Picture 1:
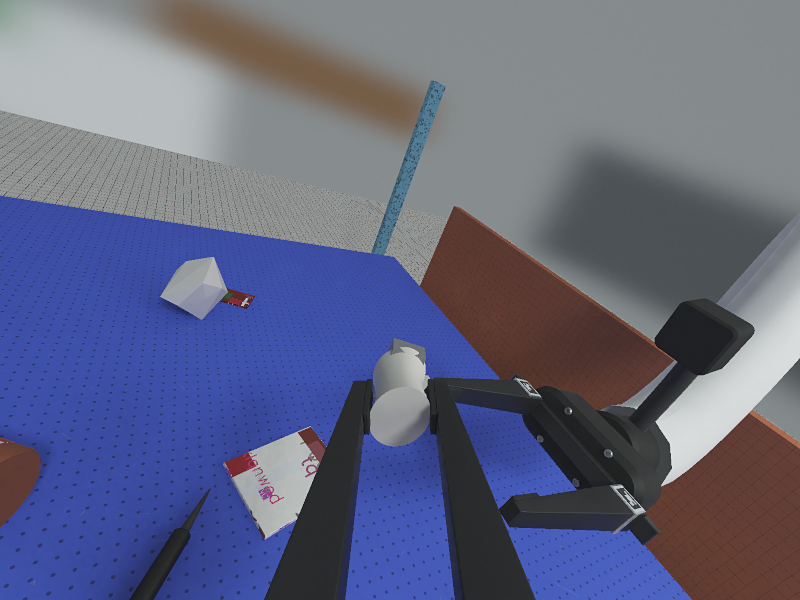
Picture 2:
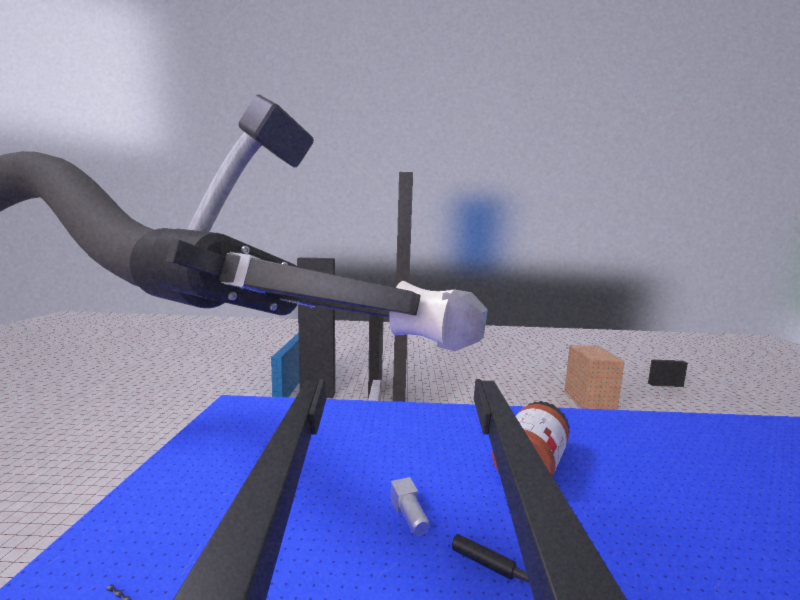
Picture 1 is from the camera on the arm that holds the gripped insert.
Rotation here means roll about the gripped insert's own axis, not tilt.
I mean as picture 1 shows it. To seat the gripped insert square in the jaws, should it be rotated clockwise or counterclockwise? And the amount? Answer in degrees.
20 deg counterclockwise
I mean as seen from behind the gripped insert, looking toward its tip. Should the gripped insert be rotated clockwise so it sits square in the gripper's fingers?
No
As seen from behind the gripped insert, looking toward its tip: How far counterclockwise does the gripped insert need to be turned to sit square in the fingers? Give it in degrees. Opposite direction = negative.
20
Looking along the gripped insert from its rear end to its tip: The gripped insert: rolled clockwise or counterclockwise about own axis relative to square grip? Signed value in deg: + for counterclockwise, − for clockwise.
-20
